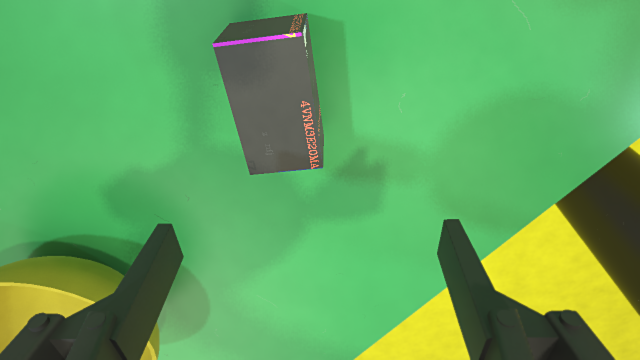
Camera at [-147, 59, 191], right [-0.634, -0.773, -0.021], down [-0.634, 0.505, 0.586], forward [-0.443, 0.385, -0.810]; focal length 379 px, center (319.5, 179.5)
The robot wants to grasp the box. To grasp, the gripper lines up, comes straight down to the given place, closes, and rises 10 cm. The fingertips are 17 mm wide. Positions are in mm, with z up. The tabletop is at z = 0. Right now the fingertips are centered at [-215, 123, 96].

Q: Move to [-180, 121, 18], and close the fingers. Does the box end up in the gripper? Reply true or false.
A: true
